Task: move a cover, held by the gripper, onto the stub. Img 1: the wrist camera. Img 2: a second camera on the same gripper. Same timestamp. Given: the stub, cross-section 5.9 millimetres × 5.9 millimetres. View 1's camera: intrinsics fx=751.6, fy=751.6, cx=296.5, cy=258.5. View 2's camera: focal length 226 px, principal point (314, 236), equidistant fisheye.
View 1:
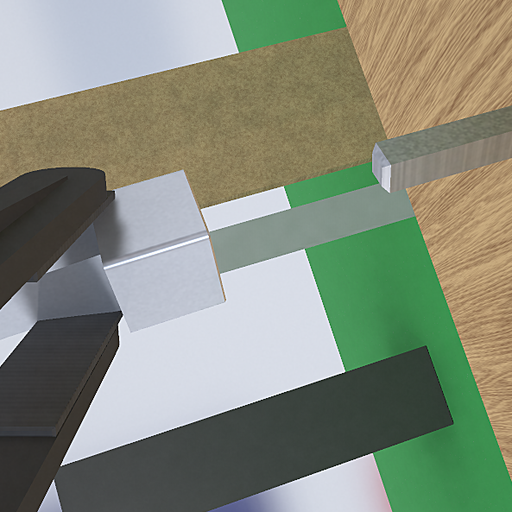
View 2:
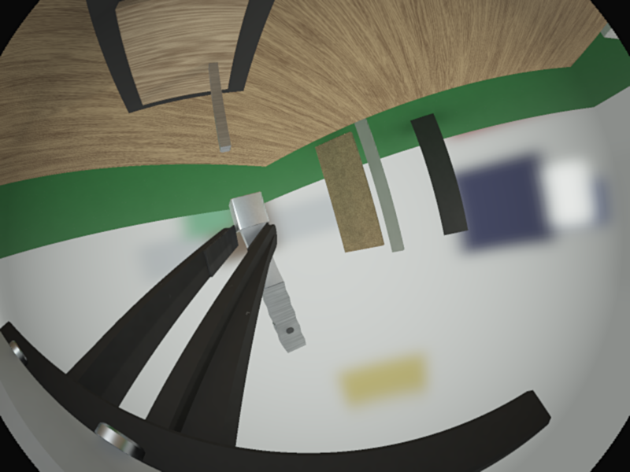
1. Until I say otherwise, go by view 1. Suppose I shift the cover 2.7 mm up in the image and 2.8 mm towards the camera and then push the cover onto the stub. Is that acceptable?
Yes. It's already straight, so go ahead.

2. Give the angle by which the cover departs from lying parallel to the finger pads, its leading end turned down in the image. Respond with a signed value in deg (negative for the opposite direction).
-13

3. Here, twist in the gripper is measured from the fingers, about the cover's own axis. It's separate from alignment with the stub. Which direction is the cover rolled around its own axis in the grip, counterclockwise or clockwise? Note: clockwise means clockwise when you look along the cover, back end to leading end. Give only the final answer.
clockwise
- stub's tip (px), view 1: (376, 169)
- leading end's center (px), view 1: (205, 235)
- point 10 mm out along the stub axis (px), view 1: (317, 186)
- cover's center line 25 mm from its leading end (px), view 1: (45, 284)
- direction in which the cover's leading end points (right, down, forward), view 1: [0.94, -0.30, 0.16]
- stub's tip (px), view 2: (225, 150)
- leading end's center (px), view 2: (244, 198)
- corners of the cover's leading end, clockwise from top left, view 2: (230, 199), (261, 191), (255, 198), (228, 205)
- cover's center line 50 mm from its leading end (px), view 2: (273, 290)
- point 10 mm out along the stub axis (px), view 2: (229, 167)
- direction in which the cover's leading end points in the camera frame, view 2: [-0.29, -0.95, -0.06]
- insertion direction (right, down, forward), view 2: [-0.27, -0.96, -0.05]
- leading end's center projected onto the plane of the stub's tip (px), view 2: (232, 149)
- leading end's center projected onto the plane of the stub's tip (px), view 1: (376, 187)
